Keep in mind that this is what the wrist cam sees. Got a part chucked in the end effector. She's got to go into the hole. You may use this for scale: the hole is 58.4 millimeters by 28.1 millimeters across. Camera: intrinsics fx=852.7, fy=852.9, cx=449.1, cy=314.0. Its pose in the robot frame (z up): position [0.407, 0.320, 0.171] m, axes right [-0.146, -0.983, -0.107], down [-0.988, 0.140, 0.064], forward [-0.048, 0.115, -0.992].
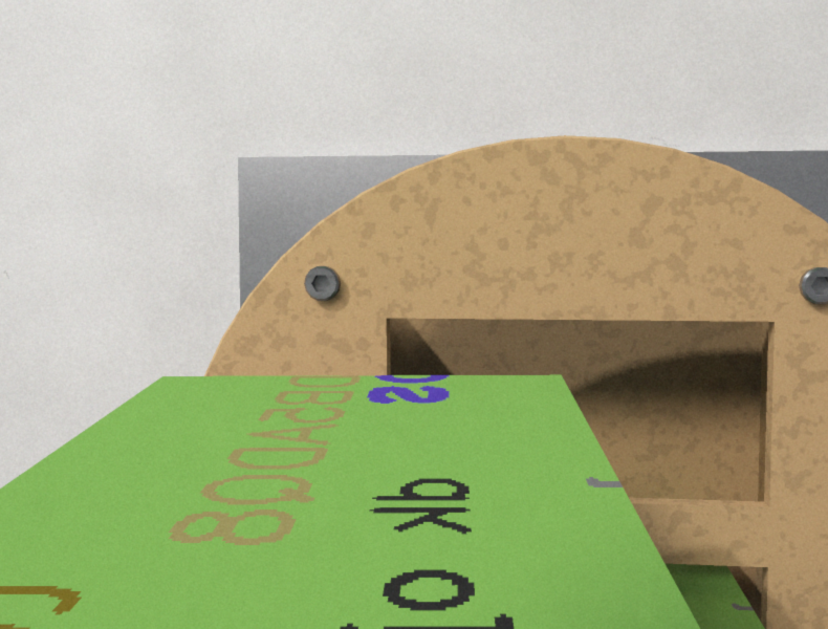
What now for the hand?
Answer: Swing the part's rear end 6.0° left and 5.5° up in the image, pivoting on its tip. Shift the part 28.1 mm right. Then push it straight in.

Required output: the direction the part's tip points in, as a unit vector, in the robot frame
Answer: [0.11, 0.09, -0.99]

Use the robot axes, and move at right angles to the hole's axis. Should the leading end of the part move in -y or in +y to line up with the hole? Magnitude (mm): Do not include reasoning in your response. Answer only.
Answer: -y, 28.0 mm

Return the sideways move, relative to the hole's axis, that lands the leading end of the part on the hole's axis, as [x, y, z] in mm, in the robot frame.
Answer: [-2.4, -28.0, 0.0]

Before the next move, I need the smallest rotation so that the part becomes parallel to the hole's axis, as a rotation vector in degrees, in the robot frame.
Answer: [-5, 6, 0]
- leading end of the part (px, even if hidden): (364, 450)
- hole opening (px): (574, 411)
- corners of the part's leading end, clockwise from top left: (172, 381), (553, 380), (550, 518), (180, 519)
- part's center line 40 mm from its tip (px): (315, 601)
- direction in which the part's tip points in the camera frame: [0.00, -0.16, 0.99]

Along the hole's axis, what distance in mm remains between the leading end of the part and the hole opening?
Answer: Hard to tell when looking along the axis: roughly 17 to 31 mm. A look from the side would help.
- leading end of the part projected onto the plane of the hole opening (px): (393, 418)
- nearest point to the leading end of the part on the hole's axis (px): (581, 442)
